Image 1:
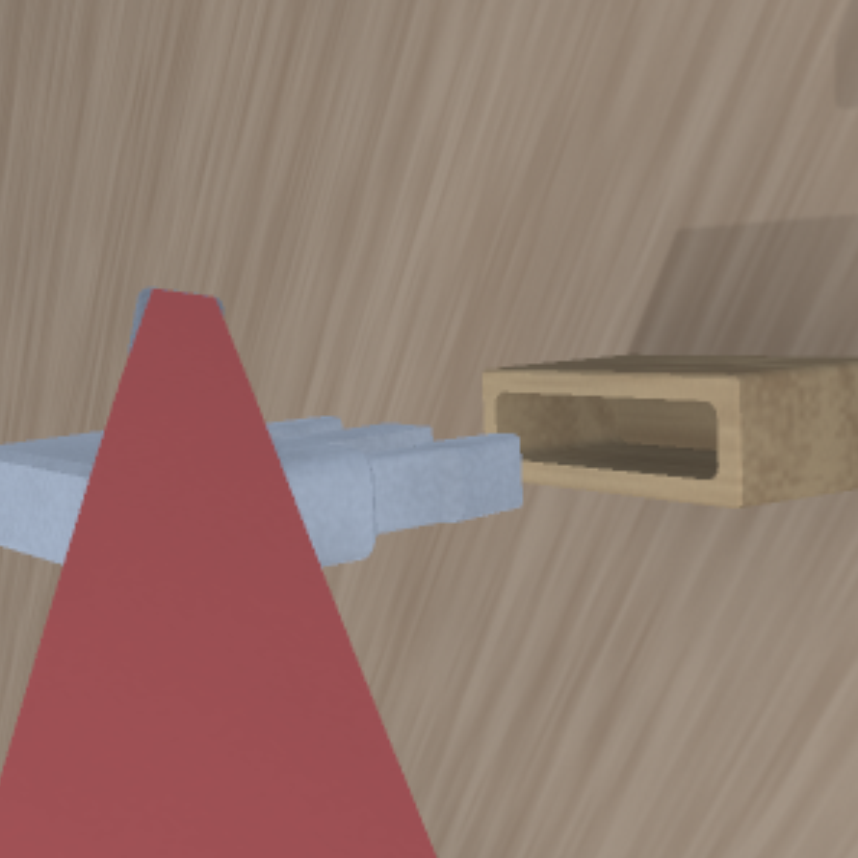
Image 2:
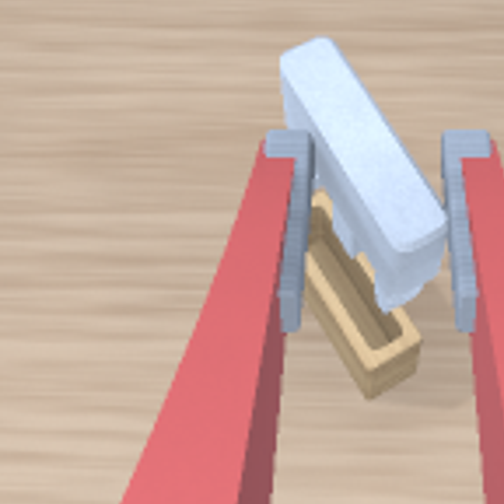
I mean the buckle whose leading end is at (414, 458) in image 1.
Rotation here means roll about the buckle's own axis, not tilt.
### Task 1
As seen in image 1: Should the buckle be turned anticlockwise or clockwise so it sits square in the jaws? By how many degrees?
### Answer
clockwise, 30°
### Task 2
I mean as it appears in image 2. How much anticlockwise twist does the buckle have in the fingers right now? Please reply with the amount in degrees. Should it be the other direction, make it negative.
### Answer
30
